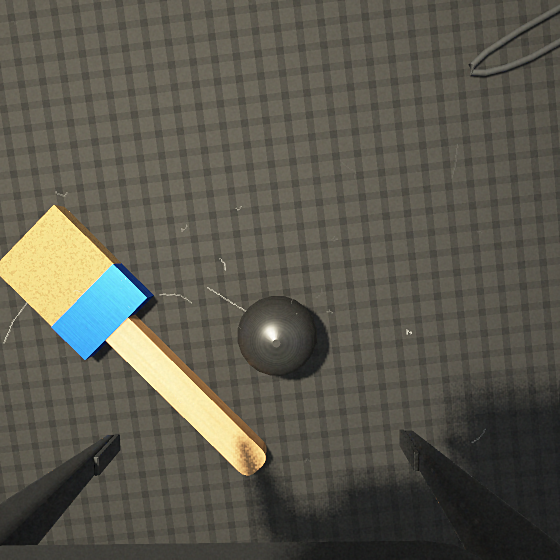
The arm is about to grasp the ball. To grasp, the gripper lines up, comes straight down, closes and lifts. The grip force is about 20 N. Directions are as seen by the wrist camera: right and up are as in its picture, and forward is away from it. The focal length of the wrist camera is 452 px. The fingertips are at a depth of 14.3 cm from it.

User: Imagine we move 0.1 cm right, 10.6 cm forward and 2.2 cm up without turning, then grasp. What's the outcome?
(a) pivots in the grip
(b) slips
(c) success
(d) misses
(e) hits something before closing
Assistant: c
